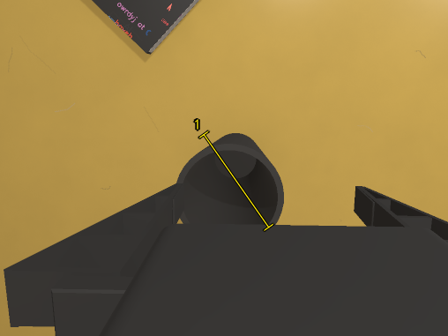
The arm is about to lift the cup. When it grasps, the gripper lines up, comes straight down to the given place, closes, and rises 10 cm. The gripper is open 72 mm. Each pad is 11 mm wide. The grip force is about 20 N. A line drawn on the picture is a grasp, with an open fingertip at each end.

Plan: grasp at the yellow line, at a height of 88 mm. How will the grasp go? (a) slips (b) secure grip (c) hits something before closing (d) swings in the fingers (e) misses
b
